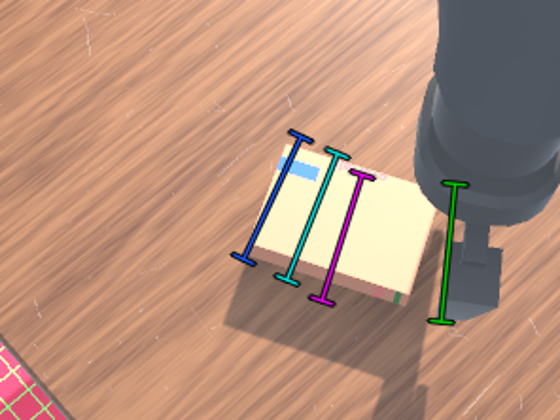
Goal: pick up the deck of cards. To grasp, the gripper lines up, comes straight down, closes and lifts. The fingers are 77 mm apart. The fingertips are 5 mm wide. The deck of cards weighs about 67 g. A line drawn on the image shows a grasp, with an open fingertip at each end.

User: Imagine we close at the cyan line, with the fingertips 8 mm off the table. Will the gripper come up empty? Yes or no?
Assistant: No
